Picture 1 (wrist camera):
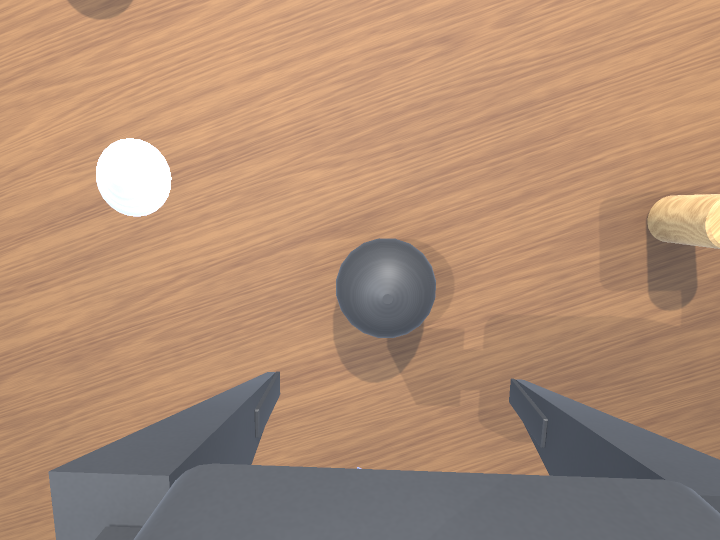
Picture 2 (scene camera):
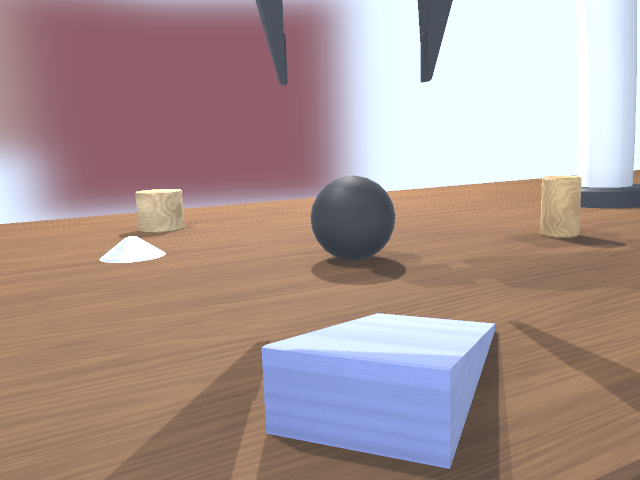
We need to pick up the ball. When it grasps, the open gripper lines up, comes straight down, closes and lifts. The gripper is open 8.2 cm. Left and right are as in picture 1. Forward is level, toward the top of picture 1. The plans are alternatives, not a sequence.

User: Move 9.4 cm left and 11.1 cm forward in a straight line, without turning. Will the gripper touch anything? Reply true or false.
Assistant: false

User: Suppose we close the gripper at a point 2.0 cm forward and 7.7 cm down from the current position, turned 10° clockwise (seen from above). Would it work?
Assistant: Yes.

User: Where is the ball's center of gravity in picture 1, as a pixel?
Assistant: (385, 287)
